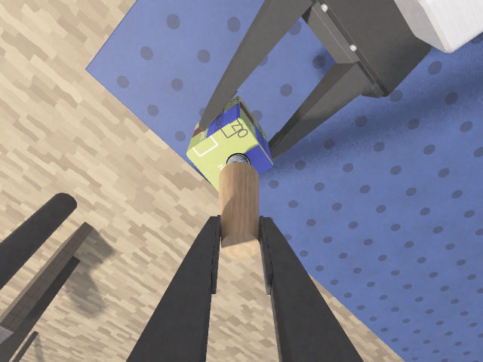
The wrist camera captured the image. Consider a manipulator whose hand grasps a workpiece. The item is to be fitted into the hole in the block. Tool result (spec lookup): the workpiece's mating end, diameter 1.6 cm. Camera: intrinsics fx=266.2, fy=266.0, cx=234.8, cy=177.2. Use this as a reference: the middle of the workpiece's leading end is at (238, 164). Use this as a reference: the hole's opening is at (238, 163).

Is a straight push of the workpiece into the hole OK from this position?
Yes. It's lined up and straight, so slide it straight in.
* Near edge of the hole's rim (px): (238, 152)
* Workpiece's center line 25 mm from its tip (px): (238, 183)
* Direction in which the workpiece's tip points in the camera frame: [0.00, -0.52, 0.85]
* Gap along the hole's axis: 0.2 mm
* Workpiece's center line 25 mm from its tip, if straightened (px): (238, 184)
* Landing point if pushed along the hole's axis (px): (238, 164)
